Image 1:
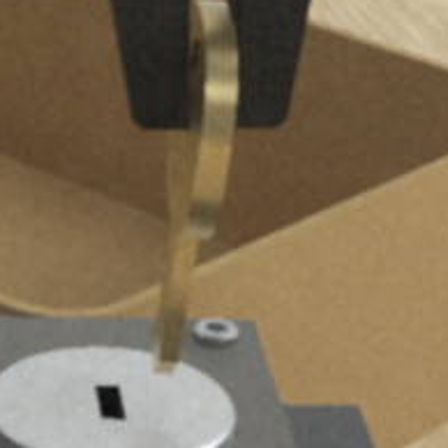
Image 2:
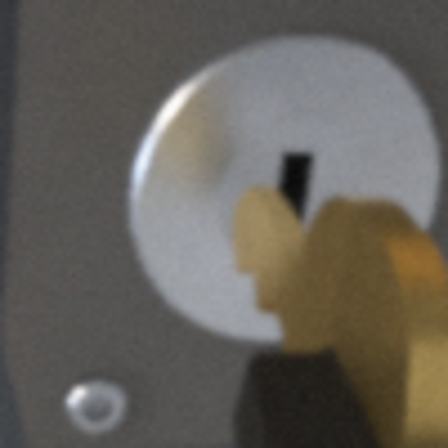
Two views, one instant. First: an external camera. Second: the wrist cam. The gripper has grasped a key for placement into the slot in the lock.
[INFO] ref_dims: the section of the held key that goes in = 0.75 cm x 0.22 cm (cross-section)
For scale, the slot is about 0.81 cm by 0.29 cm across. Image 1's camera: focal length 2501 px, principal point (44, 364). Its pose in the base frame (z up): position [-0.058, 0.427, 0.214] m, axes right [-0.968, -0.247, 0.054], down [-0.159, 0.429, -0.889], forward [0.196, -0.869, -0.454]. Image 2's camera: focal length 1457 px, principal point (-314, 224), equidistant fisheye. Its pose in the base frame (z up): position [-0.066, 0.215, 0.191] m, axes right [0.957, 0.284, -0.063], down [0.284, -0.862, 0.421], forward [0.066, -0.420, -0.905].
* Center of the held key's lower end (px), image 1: (162, 368)
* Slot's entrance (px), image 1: (110, 402)
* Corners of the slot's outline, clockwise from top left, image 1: (94, 385), (119, 385), (126, 420), (101, 419)
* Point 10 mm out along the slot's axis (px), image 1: (116, 322)
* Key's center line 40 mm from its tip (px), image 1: (213, 35)
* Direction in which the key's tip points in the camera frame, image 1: [-0.11, 0.86, 0.50]
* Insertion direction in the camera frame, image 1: [-0.05, 0.89, 0.45]
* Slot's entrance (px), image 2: (292, 197)
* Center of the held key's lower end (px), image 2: (246, 217)
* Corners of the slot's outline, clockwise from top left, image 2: (282, 152), (314, 152), (301, 240), (270, 241)
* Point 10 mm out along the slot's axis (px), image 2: (330, 249)
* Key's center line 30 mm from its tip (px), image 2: (355, 393)
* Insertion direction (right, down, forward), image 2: [0.06, -0.42, 0.90]
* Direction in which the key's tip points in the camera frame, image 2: [0.12, -0.37, 0.92]
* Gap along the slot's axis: 4 mm
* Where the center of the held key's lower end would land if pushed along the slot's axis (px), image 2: (231, 194)
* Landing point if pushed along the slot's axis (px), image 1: (159, 404)
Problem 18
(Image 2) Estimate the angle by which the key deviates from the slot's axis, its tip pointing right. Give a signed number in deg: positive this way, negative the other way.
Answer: 3
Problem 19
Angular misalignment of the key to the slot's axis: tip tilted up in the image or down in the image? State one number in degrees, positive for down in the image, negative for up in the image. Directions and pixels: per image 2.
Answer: 3
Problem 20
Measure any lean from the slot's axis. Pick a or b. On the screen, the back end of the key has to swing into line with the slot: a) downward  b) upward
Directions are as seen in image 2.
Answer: a
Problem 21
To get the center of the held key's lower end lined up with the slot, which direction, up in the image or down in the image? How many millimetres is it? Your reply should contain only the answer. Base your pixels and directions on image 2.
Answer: 0 mm
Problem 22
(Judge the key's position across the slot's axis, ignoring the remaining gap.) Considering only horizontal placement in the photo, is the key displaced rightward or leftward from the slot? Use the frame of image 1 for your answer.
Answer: It's displaced rightward.
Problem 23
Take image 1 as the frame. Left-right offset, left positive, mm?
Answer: -5 mm
